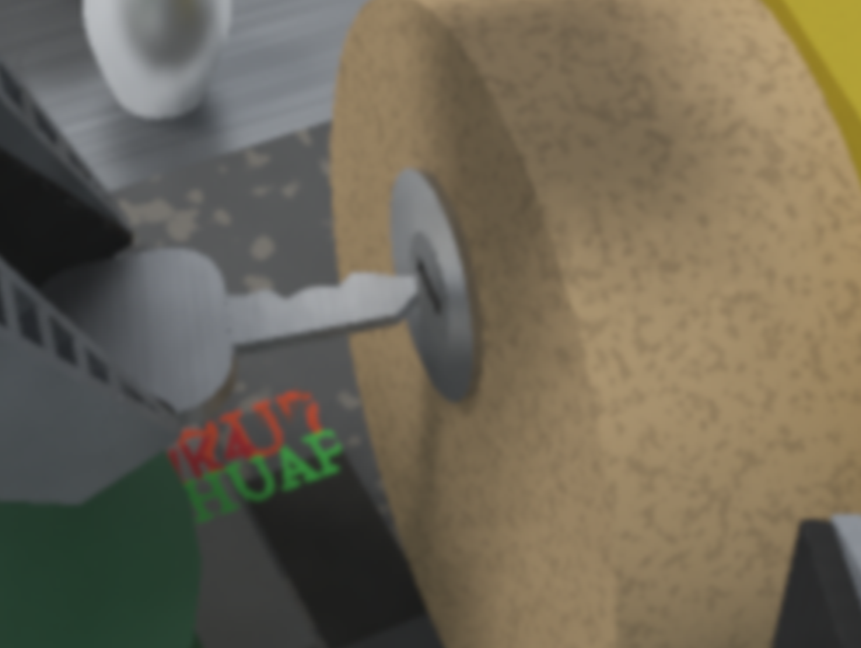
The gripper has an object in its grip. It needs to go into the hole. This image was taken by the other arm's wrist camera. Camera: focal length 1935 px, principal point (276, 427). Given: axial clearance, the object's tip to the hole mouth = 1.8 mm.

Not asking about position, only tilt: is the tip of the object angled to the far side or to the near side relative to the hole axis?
near side
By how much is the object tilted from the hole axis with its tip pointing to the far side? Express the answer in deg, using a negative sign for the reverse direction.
-15
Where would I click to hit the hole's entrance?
(429, 286)
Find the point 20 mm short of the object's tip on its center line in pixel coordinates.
(259, 319)
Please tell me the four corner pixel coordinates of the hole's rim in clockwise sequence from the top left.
(419, 254), (441, 304), (439, 318), (417, 269)
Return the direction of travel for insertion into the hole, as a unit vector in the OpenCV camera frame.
[0.96, -0.22, 0.19]
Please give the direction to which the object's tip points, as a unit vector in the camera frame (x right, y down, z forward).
[0.98, -0.18, -0.07]
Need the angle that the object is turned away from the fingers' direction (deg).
63 degrees
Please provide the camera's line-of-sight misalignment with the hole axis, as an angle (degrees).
74 degrees
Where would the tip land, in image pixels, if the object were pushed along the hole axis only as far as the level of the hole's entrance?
(429, 286)
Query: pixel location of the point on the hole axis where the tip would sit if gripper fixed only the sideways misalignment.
(416, 289)
